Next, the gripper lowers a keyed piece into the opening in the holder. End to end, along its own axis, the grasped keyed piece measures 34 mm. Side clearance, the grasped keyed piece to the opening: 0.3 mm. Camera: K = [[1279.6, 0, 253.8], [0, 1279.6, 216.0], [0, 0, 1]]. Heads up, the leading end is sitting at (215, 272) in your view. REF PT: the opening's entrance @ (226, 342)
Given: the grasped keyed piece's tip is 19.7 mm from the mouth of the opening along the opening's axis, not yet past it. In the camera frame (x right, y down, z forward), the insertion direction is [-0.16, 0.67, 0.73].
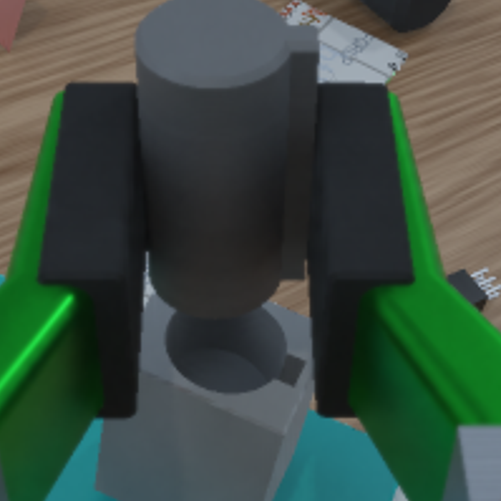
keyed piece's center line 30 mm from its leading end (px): (214, 65)
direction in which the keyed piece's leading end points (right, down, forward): [-0.02, 0.71, 0.70]
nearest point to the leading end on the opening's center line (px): (249, 242)
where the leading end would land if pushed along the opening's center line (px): (194, 371)
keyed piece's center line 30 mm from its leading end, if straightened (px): (256, 78)

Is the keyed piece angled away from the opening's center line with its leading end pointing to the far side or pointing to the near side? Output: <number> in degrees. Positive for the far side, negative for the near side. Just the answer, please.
-2

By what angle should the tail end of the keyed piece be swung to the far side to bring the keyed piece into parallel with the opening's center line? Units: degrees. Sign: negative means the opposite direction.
-2

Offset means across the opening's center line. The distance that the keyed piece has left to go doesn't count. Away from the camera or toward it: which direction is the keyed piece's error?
Toward the camera.

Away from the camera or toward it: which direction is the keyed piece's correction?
Away from the camera.

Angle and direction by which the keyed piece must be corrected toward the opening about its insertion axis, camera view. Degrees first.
23° clockwise

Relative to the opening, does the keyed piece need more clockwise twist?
Yes.

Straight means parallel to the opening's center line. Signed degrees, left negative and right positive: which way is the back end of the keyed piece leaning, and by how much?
-8°

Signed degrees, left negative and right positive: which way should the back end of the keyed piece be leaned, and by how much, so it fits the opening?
+8°
